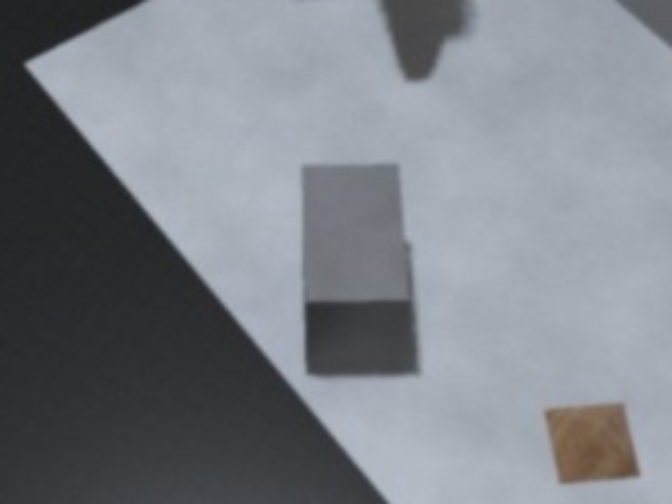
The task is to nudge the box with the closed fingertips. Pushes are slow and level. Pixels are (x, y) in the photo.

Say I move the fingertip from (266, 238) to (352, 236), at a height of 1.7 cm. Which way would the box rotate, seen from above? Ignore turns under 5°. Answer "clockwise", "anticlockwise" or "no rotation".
clockwise
